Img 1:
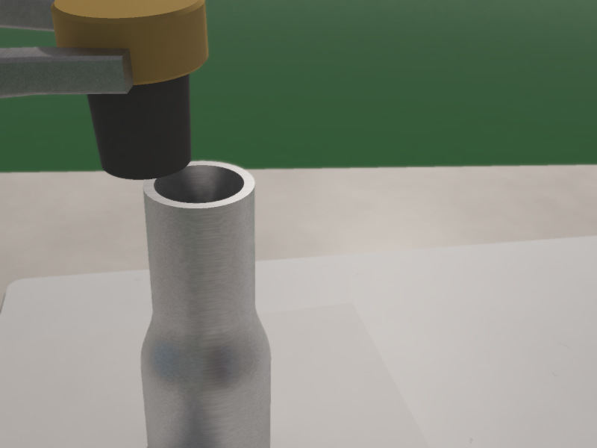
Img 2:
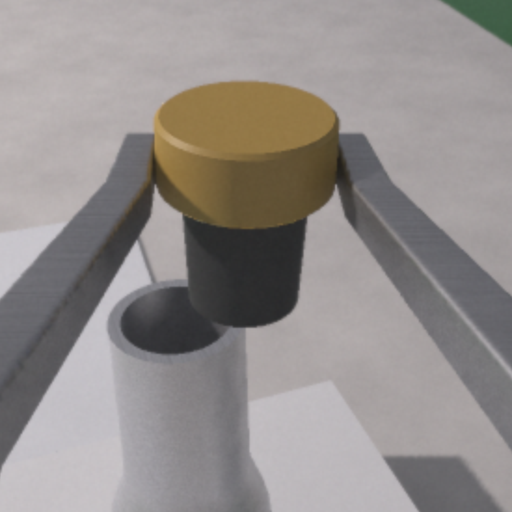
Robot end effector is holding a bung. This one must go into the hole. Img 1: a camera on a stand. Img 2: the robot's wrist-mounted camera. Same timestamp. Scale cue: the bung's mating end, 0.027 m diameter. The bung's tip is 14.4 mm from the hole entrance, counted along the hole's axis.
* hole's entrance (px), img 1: [199, 183]
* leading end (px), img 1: [146, 159]
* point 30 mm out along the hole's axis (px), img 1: [195, 88]
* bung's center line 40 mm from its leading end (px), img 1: [130, 15]
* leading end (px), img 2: [243, 293]
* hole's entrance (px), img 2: [175, 318]
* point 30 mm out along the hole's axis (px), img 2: [167, 211]
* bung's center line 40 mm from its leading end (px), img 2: [246, 133]
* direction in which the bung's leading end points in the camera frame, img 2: [0.00, 0.90, 0.43]
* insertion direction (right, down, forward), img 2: [0.04, 0.91, 0.41]
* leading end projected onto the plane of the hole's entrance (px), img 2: [245, 344]
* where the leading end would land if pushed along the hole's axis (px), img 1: [150, 205]

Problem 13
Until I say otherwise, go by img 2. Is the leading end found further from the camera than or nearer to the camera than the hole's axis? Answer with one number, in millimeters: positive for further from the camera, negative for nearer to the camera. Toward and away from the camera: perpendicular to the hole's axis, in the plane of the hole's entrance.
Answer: -11.8

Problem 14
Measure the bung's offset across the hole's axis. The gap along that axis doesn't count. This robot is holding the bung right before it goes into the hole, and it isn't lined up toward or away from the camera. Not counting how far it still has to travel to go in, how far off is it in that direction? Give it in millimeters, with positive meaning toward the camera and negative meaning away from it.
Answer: +11.8 mm

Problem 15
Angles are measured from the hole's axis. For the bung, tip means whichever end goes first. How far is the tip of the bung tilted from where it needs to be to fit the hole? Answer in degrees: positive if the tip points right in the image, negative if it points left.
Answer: -2°

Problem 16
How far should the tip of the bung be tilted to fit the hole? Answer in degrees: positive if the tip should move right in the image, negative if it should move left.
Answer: +2°

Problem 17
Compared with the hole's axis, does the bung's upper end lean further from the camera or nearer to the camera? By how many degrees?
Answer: nearer, 1°

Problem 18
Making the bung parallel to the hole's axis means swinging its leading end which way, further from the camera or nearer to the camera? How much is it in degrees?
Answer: nearer, 1°
